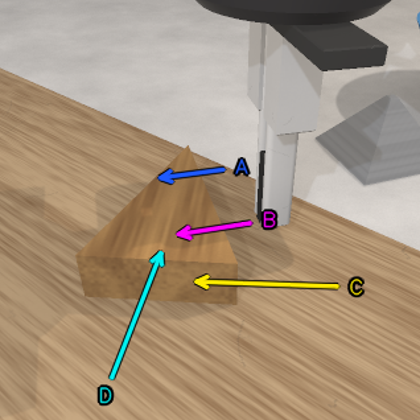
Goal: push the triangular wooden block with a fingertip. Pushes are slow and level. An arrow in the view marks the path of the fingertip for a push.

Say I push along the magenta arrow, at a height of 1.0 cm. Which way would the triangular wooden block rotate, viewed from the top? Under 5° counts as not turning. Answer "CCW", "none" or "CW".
none
